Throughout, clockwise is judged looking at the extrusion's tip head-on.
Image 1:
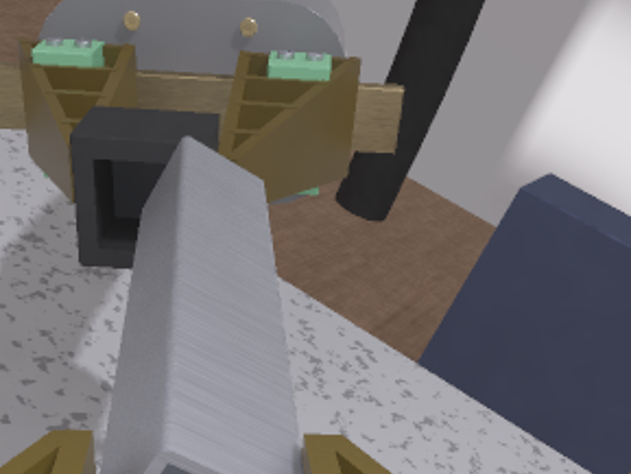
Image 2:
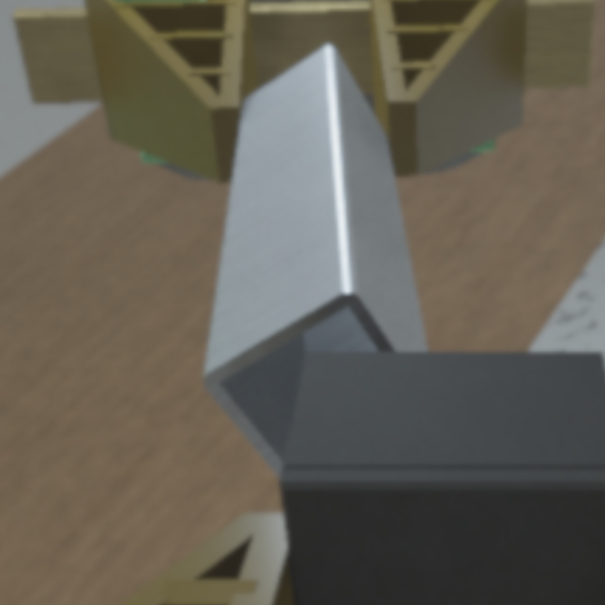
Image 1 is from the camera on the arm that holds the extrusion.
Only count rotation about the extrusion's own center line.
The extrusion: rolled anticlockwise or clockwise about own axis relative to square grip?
anticlockwise
